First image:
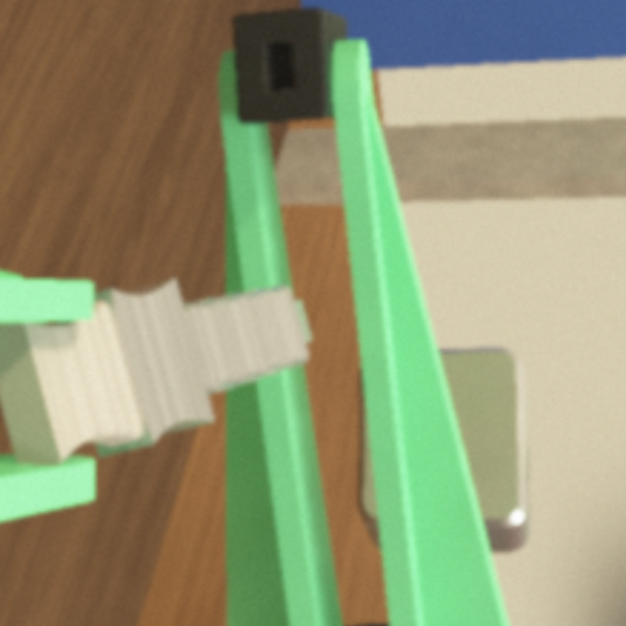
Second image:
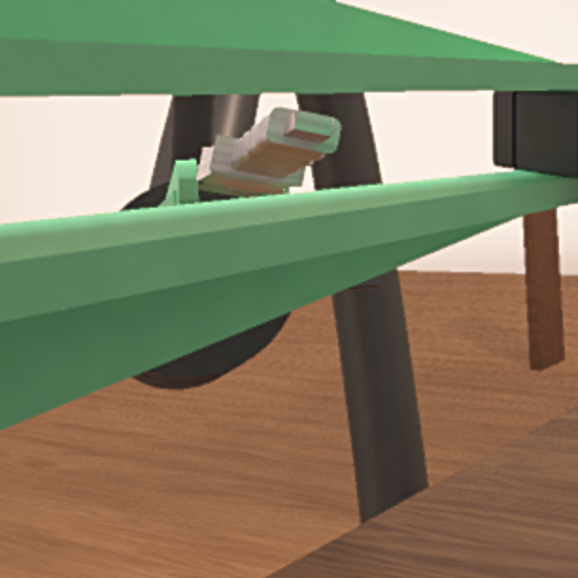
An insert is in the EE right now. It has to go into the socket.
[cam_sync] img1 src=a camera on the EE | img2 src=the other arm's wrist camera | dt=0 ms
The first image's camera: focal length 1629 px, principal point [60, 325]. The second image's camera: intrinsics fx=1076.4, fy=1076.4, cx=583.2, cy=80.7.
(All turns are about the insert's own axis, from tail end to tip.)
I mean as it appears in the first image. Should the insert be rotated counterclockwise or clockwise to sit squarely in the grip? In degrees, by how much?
14° clockwise
